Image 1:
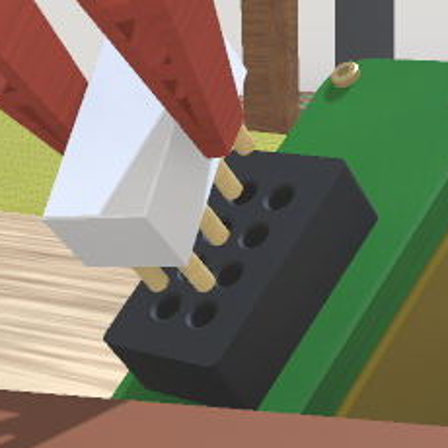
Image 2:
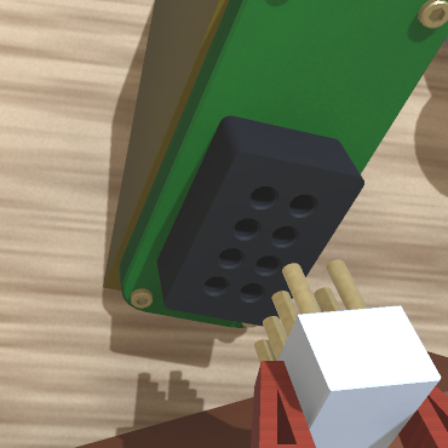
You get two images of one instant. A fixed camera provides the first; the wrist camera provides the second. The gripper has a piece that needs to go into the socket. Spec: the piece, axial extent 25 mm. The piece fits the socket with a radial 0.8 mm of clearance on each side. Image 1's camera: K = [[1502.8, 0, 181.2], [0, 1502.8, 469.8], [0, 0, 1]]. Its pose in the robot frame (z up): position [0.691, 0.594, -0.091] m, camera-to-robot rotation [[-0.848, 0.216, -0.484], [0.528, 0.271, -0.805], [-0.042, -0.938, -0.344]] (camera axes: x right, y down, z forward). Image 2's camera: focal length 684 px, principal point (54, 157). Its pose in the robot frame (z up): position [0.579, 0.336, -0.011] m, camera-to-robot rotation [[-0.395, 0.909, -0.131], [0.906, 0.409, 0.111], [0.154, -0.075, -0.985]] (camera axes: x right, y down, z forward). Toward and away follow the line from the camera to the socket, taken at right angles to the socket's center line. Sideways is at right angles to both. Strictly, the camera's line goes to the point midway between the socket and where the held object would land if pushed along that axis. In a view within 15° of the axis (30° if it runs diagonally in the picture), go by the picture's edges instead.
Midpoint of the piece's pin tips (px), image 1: (203, 214)
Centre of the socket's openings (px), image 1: (222, 251)
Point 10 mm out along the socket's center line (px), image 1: (192, 209)
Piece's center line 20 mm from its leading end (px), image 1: (141, 136)
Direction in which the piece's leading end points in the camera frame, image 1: [0.44, 0.41, 0.79]
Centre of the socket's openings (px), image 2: (257, 248)
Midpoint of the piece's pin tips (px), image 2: (296, 306)
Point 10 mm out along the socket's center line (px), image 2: (270, 284)
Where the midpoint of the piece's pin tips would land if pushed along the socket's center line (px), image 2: (278, 261)
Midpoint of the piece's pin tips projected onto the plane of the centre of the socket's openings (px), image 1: (241, 266)
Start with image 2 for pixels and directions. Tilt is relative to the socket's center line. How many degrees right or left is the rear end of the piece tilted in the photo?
2° right.
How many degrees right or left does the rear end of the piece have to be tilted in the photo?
2° left.
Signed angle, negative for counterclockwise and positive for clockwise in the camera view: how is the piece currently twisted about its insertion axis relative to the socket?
-14°
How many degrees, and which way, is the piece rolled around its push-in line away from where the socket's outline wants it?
14° counterclockwise.
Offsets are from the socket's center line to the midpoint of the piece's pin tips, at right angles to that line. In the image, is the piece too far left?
No
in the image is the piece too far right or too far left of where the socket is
too far right
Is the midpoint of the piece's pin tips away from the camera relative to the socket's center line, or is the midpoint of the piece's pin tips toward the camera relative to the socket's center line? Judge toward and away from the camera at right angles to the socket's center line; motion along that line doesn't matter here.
Away
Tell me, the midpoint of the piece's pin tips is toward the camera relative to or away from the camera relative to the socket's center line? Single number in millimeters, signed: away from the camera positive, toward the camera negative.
5
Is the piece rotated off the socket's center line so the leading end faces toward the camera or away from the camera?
Toward
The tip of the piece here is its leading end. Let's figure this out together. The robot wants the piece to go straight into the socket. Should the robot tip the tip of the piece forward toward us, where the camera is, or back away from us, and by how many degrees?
Back away from us, 10 degrees.
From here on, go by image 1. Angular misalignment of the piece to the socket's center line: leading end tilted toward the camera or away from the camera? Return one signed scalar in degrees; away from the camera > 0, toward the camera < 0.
10
